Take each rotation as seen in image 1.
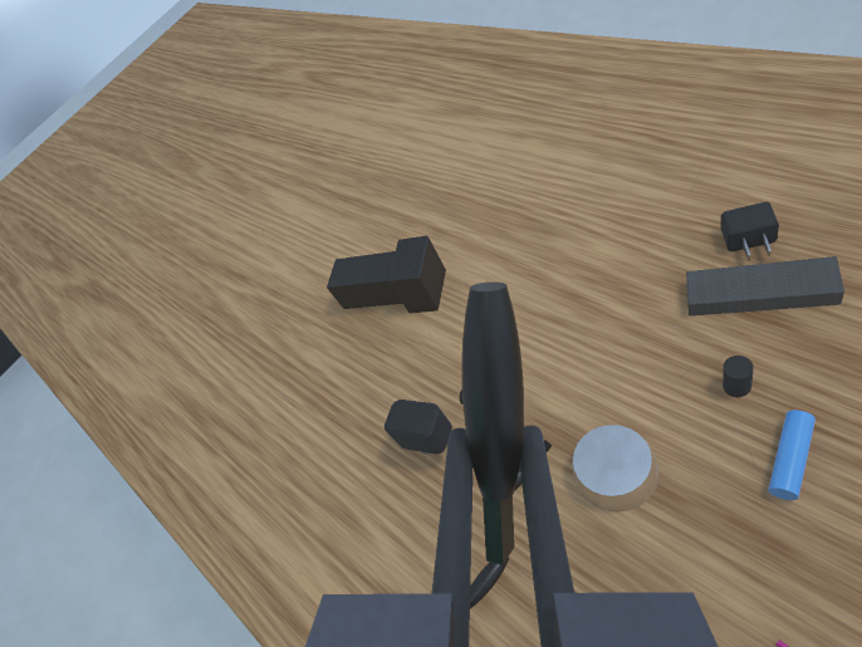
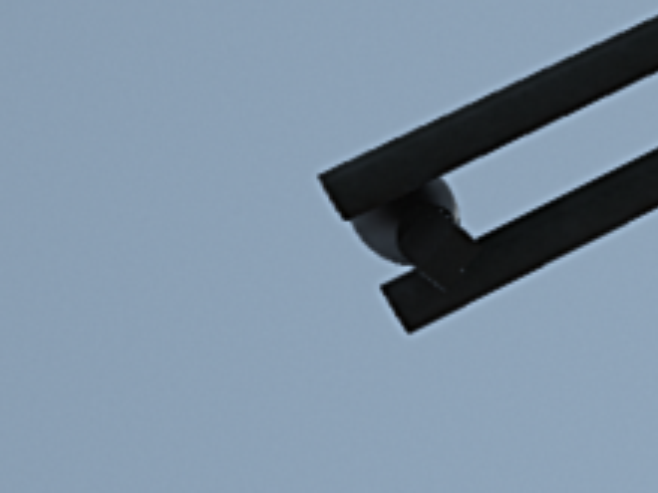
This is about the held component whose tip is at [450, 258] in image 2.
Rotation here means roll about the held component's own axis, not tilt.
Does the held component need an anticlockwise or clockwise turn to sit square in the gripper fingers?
anticlockwise
